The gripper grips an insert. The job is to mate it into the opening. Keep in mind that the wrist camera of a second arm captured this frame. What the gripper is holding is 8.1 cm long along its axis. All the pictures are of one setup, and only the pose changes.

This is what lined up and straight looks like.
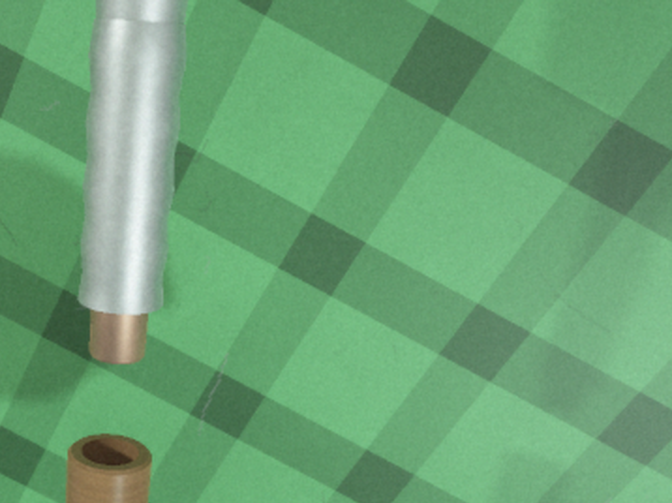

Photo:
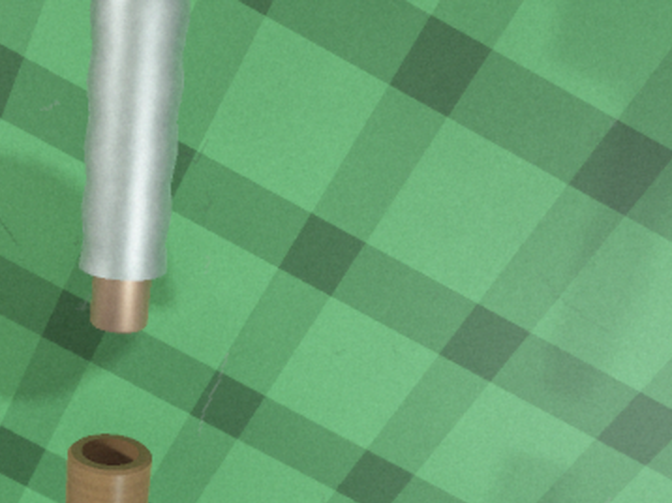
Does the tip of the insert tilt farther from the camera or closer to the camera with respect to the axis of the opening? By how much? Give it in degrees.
0°
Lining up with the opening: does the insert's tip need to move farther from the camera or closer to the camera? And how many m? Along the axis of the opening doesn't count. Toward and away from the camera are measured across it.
0.000 m
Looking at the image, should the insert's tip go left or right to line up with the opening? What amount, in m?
0.000 m

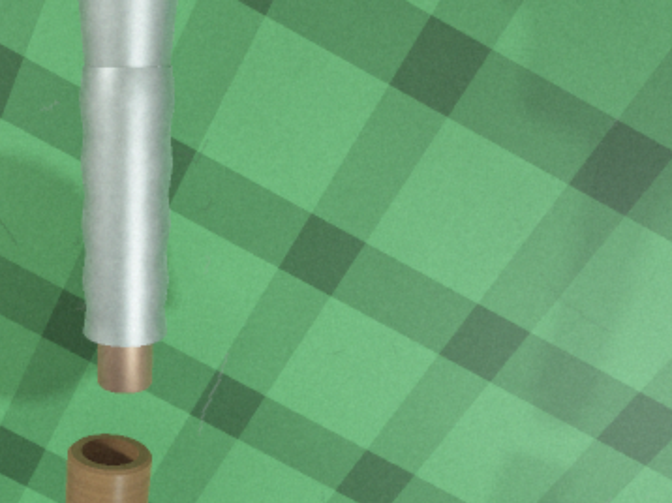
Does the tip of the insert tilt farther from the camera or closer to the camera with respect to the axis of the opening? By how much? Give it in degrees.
1° farther
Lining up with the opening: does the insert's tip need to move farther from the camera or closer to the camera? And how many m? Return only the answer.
0.001 m closer
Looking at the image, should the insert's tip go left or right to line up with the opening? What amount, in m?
0.001 m left

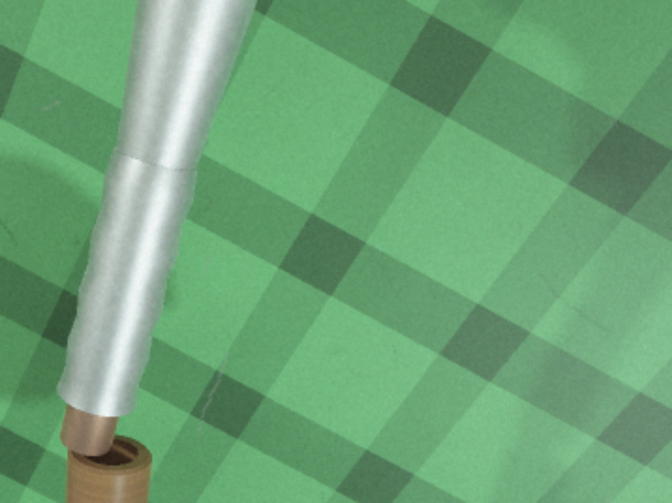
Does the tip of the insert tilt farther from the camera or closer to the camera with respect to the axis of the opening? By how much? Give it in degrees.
1° farther
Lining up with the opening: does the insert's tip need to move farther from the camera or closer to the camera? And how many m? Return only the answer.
0.000 m
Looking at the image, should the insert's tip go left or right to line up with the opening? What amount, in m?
0.003 m right
